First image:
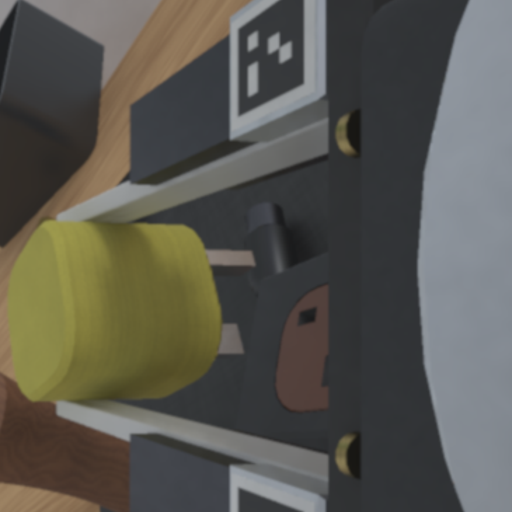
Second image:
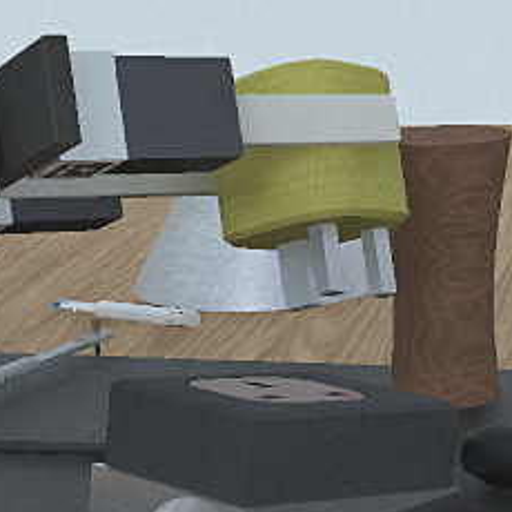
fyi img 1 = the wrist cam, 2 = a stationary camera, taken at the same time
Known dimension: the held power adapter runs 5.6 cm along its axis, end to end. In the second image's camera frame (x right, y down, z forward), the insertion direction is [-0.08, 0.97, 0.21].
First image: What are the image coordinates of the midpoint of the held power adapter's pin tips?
x=230, y=314
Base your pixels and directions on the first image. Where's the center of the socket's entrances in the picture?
x=333, y=342
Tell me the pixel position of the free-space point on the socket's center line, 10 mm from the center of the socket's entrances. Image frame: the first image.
x=299, y=329
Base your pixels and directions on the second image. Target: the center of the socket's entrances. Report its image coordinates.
x=277, y=389
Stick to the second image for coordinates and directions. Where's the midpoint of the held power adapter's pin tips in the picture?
x=327, y=303
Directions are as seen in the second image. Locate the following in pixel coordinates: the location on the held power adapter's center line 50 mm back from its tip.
x=298, y=105
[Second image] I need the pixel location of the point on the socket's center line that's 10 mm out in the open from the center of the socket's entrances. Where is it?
x=280, y=349
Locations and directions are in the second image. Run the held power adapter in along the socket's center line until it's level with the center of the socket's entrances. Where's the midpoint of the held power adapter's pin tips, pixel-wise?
x=319, y=389
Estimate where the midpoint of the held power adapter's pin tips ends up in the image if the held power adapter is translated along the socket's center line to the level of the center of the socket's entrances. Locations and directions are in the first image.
x=301, y=340
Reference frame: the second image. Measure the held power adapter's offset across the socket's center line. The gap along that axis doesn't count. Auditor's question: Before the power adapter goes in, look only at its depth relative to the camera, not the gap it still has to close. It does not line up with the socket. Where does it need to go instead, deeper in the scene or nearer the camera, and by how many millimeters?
Nearer the camera, 6 mm
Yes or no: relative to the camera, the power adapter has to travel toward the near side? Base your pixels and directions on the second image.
Yes
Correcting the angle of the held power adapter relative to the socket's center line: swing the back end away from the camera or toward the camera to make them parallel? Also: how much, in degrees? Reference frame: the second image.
Toward, 13°
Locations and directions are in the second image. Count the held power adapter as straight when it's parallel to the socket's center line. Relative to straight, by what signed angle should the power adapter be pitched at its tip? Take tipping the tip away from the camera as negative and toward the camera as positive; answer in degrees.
-13°
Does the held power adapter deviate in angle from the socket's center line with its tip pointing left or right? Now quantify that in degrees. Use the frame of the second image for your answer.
Right, 13°
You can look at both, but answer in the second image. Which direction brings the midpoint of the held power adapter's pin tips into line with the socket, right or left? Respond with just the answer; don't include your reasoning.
Left
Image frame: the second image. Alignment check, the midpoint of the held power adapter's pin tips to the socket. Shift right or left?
Left
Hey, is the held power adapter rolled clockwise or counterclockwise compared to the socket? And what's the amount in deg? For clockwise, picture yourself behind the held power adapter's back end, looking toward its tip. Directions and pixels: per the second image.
Counterclockwise, 10°
